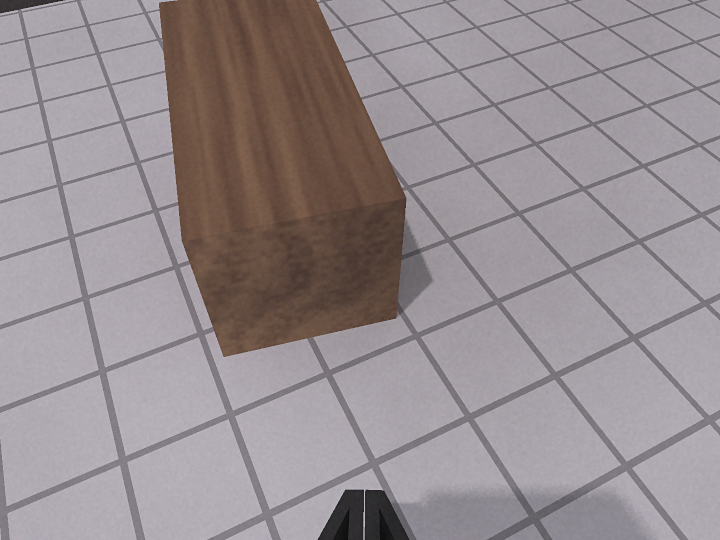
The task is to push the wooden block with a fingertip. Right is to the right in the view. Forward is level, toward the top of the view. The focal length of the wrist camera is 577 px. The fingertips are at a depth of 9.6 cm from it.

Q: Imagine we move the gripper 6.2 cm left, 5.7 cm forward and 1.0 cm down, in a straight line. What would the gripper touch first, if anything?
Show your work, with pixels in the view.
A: Path of the gripper's tip: [364, 503] to [109, 273]
Height above the table: 3.7 cm to 2.7 cm
Nothing is in the way.
Answer: Nothing

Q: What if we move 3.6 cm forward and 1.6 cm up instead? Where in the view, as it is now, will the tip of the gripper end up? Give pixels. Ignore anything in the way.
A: [363, 277]

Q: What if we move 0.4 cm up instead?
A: [364, 493]

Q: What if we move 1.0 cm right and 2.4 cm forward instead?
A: [416, 375]

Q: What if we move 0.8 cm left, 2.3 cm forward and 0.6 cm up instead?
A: [320, 362]

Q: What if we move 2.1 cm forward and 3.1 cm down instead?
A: [363, 452]

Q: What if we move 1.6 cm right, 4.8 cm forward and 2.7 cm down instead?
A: [426, 343]

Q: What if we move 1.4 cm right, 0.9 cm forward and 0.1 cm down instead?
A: [445, 452]
